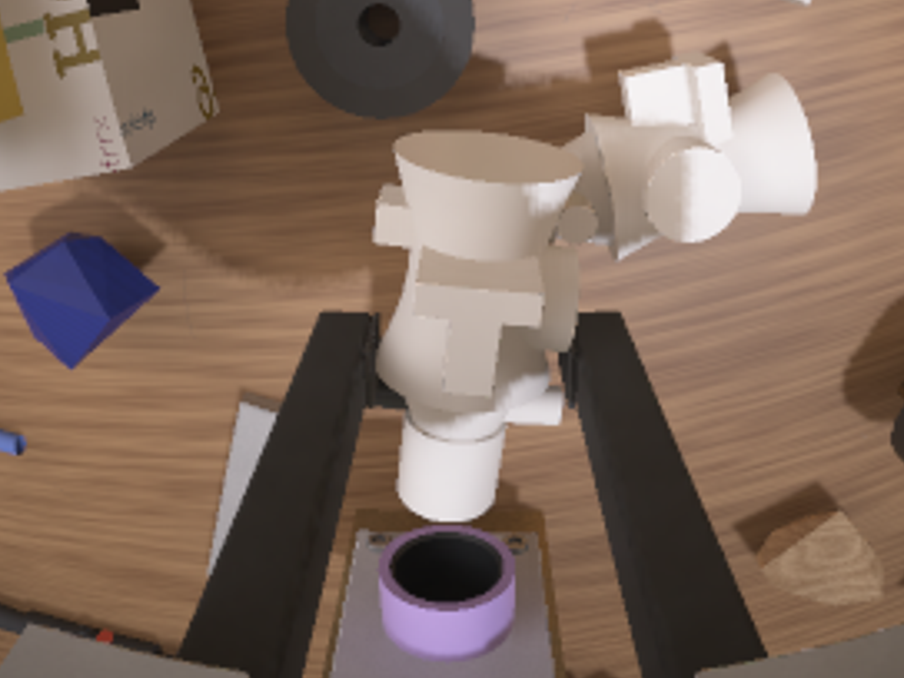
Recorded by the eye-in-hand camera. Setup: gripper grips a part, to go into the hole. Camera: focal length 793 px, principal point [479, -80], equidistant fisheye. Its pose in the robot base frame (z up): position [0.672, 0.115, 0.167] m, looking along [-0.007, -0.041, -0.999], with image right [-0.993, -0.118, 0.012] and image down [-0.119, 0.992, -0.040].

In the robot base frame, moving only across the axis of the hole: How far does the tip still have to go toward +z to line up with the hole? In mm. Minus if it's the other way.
-1.0

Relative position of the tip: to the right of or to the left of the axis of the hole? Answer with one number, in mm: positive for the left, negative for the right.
-0.1

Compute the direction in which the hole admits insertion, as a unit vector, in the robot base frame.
[-0.12, 0.99, 0.00]

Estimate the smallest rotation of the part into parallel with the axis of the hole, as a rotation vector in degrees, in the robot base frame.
[1, 0, 6]

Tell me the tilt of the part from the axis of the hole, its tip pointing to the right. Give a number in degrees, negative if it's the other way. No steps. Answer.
-6.3
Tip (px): [445, 493]
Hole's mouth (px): [446, 565]
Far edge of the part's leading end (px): [445, 467]
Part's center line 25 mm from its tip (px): [459, 385]
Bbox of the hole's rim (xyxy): [394, 534, 498, 599]
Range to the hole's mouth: 17.0 cm
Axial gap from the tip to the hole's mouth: 20.8 mm
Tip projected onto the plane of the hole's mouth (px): [447, 568]
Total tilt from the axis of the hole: 6.3 degrees
